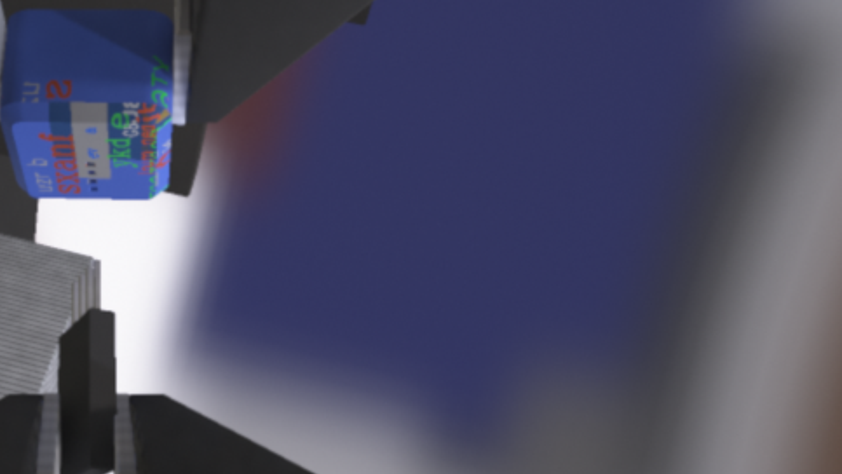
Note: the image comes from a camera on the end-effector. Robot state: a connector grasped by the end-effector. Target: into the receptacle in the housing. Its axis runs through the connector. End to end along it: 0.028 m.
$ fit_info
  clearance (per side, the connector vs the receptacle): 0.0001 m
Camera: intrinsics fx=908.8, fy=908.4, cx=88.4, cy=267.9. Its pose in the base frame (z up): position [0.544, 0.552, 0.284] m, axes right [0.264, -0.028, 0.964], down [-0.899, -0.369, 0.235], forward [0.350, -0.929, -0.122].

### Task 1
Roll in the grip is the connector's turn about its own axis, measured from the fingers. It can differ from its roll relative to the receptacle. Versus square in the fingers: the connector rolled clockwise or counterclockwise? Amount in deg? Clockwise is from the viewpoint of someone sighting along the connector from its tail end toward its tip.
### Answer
22° clockwise
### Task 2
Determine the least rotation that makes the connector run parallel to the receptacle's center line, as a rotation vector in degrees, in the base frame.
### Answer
[1, -3, 3]
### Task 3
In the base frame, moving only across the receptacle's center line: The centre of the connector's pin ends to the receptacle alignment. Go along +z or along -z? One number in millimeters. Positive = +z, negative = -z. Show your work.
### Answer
Move right ≈ 0.2 mm, along [0.22, -0.05, 0.97]
Move to the far side ≈ 1.4 mm, along [-0.01, -1.00, -0.05]
z: 0.2 × 0.97 + 1.4 × -0.05 = 0.1 mm
Final answer: 0.1
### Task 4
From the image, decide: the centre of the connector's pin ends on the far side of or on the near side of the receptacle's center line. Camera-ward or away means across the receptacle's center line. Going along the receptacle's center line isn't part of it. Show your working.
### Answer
Tip at (85,271), receptacle at (92,177)
Gap along the axis ≈ 15.0 mm
Pushed straight in, it lands at (91,172)
Its miss has a component of 4.7 px to the near side
Scale that way ≈ 3.27 px/mm
Offset = 4.7 / 3.27 = 1.4 mm
Final answer: Near side
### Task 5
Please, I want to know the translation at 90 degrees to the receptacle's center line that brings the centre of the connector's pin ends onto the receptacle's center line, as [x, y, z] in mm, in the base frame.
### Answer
[0.0, -1.5, 0.1]
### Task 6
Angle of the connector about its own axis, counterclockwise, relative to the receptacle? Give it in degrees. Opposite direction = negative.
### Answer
-25
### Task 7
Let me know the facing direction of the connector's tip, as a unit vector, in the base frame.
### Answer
[0.96, -0.06, -0.27]
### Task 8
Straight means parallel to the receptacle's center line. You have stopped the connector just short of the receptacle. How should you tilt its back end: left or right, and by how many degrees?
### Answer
Left, 3°
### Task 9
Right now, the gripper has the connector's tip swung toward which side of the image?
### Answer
Left
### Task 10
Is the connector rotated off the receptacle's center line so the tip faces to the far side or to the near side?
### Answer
Far side
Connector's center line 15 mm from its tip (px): (86,378)
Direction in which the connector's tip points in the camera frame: [0.00, -0.91, 0.42]
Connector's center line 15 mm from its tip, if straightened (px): (80,380)
